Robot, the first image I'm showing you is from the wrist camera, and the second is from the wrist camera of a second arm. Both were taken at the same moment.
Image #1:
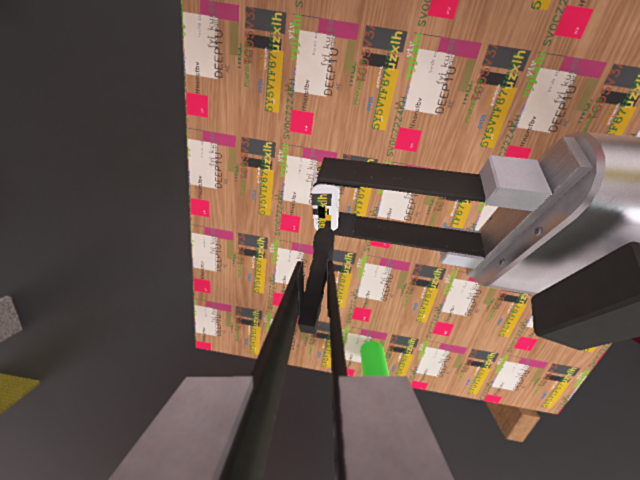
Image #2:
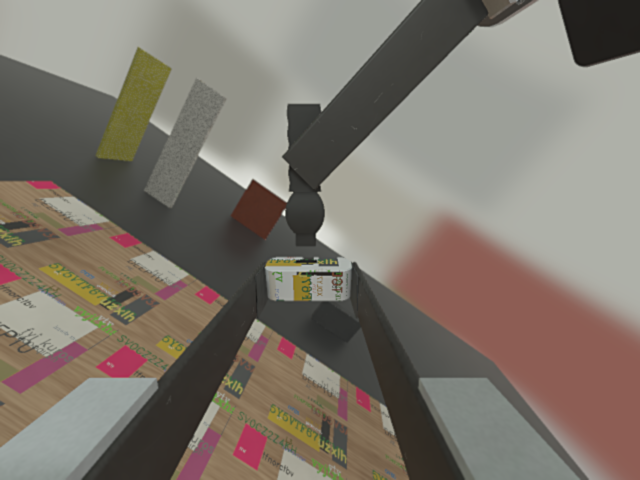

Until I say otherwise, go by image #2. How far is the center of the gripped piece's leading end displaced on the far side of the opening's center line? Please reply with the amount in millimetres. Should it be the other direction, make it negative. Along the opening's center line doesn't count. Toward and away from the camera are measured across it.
-5
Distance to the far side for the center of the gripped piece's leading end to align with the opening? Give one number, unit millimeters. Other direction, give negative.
5
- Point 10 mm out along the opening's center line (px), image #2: [306, 244]
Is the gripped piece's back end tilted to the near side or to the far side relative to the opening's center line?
Far side
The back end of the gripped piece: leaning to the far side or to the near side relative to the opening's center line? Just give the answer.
Far side
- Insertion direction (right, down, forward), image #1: [0.05, -0.82, 0.57]
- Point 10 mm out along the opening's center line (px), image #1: [321, 223]
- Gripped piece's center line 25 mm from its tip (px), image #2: [305, 198]
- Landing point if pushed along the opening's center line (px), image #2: [306, 265]
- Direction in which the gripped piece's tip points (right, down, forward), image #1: [0.18, -0.81, 0.56]
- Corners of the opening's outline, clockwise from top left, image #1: [317, 206], [325, 206], [325, 218], [318, 217]
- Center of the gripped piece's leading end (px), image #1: [328, 225]
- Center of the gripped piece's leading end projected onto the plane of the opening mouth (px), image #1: [328, 212]
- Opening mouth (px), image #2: [306, 261]
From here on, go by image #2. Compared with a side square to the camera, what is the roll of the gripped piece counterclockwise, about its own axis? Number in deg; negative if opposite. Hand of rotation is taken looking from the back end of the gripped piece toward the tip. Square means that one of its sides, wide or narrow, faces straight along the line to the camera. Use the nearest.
-4
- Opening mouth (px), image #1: [321, 212]
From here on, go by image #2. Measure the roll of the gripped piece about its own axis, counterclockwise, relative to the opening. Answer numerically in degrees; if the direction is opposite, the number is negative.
0
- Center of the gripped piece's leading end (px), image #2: [306, 245]
